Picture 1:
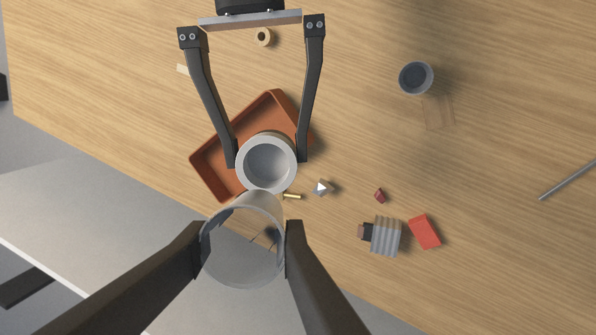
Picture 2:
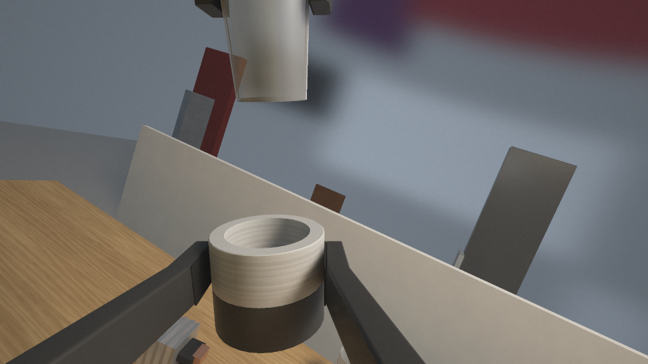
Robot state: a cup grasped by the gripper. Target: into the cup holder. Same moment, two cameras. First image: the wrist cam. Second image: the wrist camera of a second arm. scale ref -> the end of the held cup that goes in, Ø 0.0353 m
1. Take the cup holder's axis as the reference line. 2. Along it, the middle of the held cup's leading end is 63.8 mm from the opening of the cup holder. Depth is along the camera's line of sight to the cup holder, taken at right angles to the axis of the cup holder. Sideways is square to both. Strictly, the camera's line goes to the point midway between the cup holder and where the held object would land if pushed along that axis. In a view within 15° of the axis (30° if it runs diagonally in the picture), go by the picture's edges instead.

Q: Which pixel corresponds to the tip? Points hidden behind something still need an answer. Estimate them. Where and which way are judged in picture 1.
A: (257, 214)
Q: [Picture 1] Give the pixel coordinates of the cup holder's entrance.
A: (266, 166)
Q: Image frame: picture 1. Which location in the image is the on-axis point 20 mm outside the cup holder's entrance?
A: (263, 172)
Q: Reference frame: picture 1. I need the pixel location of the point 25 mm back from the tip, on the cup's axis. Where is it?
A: (252, 226)
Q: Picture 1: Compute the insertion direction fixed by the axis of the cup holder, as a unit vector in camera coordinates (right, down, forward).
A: [0.00, -0.24, 0.97]
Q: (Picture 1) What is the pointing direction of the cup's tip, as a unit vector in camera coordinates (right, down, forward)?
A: [-0.01, -0.14, 0.99]
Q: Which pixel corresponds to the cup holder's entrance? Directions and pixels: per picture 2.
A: (268, 231)
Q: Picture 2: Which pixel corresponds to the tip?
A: (272, 100)
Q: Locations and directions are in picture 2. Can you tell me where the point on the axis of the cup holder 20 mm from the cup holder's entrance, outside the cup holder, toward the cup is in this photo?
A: (266, 191)
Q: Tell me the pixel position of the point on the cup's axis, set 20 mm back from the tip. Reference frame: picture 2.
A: (269, 58)
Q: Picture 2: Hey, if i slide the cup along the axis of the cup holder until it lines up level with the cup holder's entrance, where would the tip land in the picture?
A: (276, 219)
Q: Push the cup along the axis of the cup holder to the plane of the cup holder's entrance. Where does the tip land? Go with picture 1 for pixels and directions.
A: (267, 185)
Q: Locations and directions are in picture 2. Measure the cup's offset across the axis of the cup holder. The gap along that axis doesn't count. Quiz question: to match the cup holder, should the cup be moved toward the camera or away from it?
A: Toward it
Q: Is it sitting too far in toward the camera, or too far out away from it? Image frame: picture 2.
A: Too far out away from it
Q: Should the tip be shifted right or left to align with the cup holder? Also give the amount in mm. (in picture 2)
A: Left, 4.4 mm
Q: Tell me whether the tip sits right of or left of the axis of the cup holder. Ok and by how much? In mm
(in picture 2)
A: Right, 4.4 mm
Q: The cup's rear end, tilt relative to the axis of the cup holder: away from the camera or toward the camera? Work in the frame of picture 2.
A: Toward
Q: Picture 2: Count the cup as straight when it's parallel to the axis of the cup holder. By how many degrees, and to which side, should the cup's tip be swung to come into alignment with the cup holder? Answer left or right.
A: 2 degrees, left
